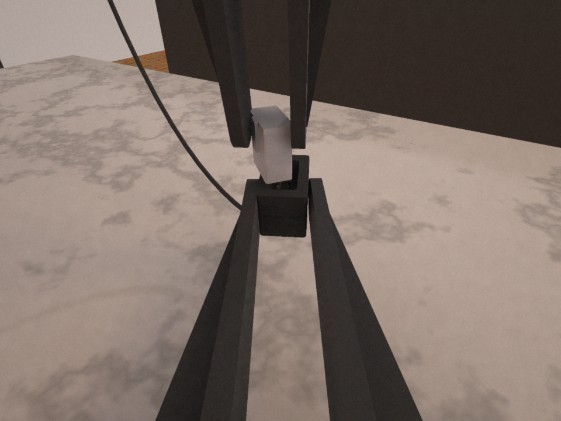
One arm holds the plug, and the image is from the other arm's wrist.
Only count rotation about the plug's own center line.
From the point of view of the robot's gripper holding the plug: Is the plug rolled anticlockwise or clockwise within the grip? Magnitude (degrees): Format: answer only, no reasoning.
24 degrees anticlockwise
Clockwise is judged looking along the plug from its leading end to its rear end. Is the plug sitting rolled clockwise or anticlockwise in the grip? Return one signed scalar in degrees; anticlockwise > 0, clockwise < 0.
-24
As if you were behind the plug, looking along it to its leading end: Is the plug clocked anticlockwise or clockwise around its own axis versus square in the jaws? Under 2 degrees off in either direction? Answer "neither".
Anticlockwise
